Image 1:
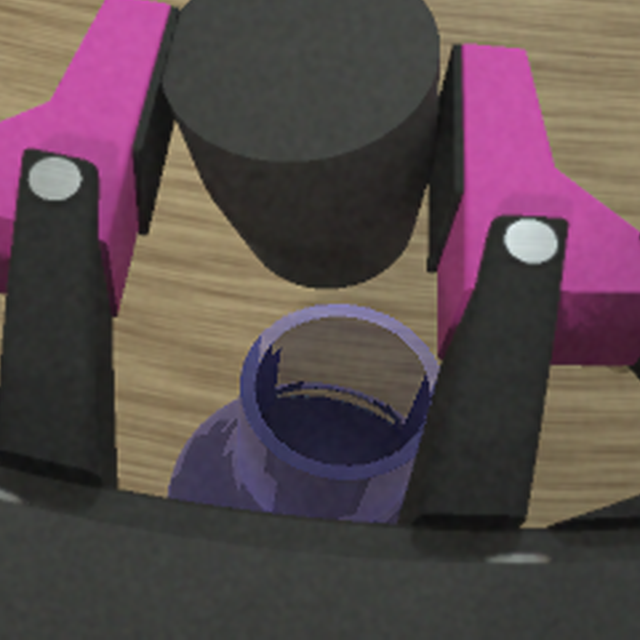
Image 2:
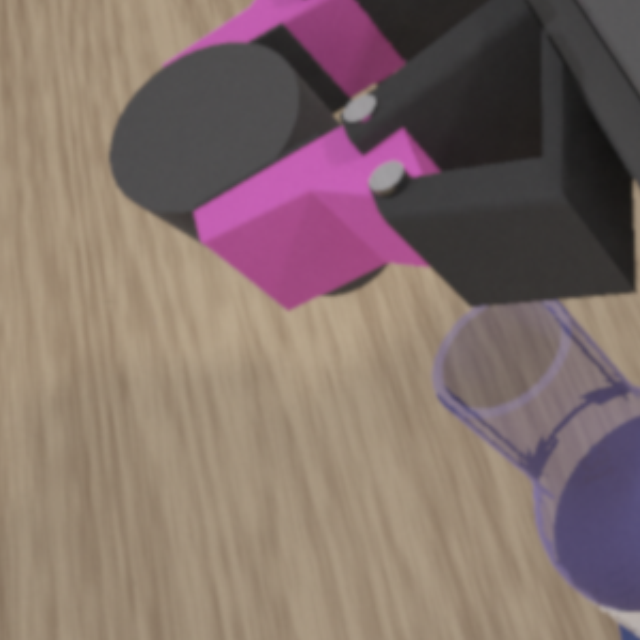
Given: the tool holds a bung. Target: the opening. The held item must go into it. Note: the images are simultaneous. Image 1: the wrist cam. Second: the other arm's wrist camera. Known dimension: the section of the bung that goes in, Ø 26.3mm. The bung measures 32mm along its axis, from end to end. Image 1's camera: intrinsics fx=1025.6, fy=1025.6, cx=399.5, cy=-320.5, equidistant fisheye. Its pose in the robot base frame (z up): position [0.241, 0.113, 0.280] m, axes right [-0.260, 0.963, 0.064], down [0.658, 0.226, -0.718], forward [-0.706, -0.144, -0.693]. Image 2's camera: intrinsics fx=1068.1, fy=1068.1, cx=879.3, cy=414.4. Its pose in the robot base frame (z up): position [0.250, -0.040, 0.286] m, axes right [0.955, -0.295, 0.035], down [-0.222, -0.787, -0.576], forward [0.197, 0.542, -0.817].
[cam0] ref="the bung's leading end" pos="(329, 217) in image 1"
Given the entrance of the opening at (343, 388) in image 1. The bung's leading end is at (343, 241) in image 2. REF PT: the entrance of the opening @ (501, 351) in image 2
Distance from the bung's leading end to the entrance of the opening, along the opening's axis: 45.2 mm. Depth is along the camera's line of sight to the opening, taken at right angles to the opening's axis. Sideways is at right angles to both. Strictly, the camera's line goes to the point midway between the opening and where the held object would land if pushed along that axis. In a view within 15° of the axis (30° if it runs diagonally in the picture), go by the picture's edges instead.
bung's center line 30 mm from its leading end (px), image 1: (300, 59)
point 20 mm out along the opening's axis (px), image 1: (357, 335)
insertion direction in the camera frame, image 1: [-0.14, 0.88, 0.46]
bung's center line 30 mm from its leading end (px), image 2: (212, 131)
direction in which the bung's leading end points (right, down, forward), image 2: [0.14, 0.35, 0.92]
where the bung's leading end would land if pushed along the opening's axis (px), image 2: (494, 381)
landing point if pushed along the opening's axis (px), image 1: (303, 364)
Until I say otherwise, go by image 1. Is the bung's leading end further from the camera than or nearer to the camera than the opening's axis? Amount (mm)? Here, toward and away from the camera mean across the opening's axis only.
further, 2.9 mm
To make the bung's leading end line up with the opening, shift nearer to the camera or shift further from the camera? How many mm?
nearer, 2.9 mm
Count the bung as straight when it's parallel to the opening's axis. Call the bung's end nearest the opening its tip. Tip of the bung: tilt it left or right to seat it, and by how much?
Left by 11°
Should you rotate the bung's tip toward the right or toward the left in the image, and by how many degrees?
Toward the left, 11°
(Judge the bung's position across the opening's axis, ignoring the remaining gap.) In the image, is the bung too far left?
Yes
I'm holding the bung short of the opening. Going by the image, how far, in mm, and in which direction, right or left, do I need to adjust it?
6.6 mm, right
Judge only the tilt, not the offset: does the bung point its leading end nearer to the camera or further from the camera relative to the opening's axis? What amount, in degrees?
further, 2°
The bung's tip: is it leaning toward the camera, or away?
away
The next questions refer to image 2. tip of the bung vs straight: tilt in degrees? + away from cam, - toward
+11°
